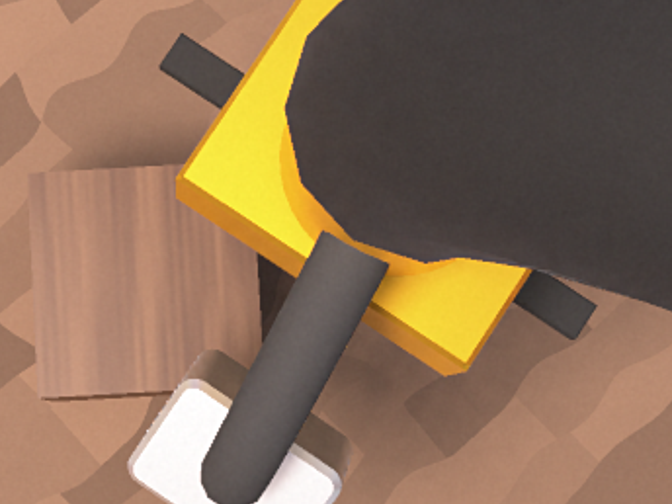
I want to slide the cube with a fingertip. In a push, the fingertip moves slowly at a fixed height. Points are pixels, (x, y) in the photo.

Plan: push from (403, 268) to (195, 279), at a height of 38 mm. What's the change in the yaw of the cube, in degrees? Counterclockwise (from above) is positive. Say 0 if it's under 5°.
0
